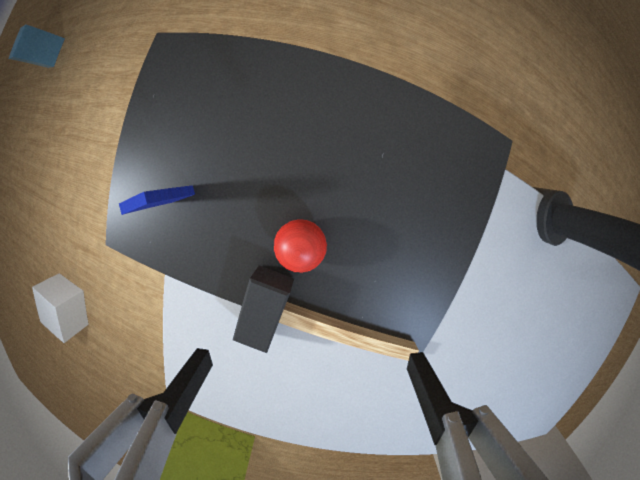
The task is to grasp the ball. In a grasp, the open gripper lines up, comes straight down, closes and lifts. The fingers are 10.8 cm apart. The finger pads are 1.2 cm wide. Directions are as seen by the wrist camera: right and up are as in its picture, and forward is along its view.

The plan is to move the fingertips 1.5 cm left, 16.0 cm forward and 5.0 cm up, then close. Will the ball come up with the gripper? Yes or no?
Yes

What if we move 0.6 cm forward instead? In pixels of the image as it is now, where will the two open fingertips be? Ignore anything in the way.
(214, 353) and (404, 357)

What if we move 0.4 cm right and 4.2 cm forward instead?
(239, 333) and (394, 334)
